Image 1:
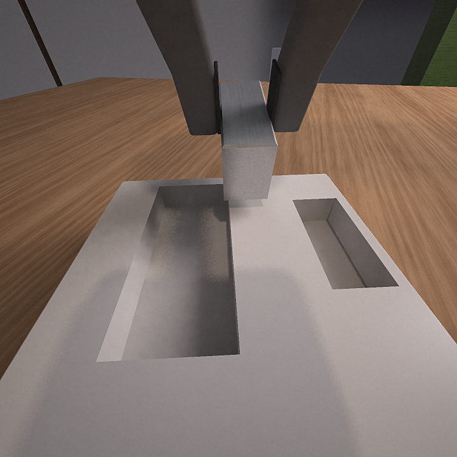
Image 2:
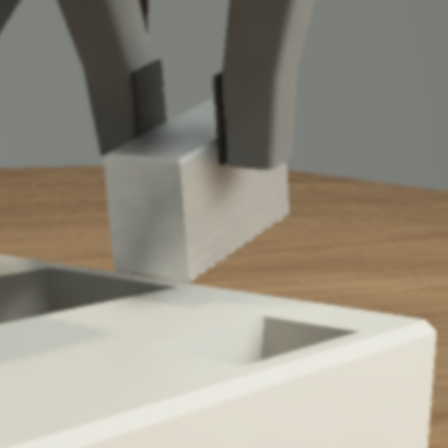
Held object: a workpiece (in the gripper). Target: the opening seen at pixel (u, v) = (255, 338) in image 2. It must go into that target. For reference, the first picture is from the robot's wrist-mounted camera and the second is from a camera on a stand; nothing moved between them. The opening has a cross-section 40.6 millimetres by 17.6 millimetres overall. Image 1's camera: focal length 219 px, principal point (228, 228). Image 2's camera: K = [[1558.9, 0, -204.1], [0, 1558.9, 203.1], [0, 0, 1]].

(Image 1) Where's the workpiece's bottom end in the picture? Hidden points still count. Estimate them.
(241, 165)
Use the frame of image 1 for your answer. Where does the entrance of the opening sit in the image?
(334, 234)
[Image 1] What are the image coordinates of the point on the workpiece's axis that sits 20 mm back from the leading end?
(243, 117)
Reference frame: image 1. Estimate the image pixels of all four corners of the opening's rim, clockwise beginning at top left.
(292, 199), (336, 198), (399, 286), (332, 289)
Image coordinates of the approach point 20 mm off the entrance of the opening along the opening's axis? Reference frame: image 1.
(357, 180)
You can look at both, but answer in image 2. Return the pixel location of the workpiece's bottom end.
(204, 244)
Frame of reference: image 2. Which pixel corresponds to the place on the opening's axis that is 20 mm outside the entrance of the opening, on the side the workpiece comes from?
(263, 217)
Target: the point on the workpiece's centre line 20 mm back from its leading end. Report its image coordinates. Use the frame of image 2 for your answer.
(196, 143)
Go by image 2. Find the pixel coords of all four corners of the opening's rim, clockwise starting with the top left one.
(142, 346), (264, 315), (360, 331), (245, 365)
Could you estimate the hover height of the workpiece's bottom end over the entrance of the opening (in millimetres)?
9.3 mm
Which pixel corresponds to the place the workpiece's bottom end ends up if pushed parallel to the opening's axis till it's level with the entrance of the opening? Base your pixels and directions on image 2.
(201, 292)
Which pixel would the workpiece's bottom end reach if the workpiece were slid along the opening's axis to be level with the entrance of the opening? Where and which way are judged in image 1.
(240, 185)
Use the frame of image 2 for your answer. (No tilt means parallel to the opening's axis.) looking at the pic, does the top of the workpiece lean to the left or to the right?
left
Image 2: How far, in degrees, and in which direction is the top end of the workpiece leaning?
6.8° to the left
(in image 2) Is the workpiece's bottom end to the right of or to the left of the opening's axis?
left
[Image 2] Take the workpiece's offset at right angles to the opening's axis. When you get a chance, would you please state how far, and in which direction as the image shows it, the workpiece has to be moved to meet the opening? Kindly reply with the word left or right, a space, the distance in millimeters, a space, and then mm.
right 9.6 mm
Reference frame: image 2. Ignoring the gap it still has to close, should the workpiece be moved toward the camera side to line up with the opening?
Yes
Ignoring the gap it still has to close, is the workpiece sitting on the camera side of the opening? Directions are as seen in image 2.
No
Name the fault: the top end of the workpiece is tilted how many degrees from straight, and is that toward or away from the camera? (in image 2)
12.6 degrees toward the camera
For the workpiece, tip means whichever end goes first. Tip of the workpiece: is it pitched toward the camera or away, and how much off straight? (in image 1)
Away, 13.7°
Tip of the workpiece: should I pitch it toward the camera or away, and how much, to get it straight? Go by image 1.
Toward, 13.7°
